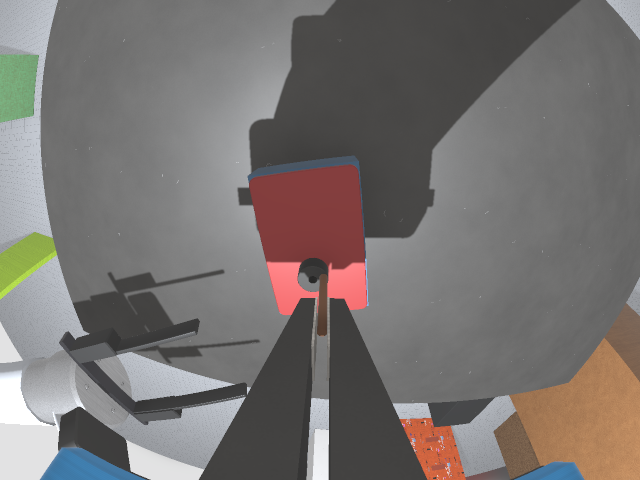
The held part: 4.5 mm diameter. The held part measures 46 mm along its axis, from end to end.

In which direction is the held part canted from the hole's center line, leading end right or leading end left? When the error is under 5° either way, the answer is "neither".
neither
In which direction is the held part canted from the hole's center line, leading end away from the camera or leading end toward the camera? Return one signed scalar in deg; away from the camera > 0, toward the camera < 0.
0.0
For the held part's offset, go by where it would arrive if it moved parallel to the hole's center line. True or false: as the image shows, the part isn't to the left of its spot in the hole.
True
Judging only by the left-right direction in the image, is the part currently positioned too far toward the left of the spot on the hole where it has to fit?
No
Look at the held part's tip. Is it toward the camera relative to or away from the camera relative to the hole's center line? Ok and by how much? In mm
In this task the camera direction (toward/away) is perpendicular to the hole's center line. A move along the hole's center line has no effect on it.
Toward, 2.4 mm
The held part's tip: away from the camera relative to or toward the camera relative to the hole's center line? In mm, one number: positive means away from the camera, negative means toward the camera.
-2.4
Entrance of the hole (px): (312, 279)
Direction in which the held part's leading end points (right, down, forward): [0.03, -0.42, 0.91]
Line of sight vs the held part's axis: 32.5°
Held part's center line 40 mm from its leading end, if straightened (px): (322, 323)
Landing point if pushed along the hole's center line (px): (323, 277)
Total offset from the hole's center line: 6.6 mm
